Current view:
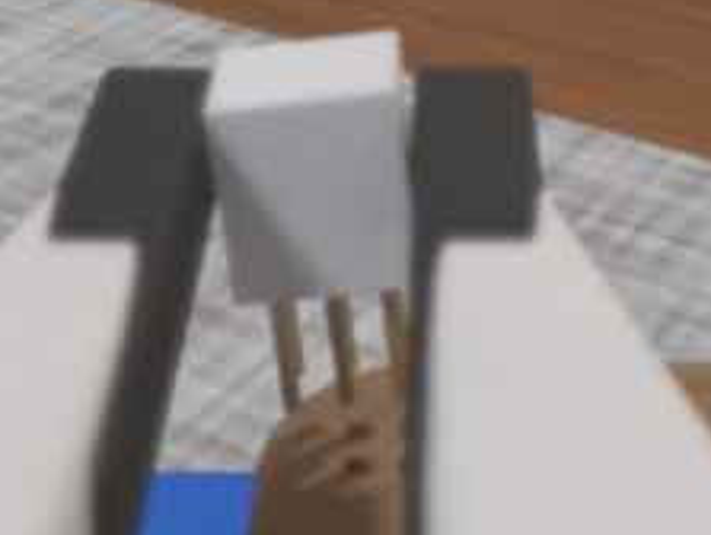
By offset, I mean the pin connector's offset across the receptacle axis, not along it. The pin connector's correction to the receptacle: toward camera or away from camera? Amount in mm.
Toward camera, 2 mm.
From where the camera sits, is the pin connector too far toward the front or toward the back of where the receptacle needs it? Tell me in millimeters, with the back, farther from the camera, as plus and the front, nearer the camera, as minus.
+2 mm
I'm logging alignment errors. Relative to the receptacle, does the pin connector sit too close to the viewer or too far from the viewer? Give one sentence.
It sits too far from the viewer.
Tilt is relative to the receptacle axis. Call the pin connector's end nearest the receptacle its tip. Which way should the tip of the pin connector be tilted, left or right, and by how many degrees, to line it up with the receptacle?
Left, 7 degrees
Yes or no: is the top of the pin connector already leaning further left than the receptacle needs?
yes
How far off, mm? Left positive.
4 mm
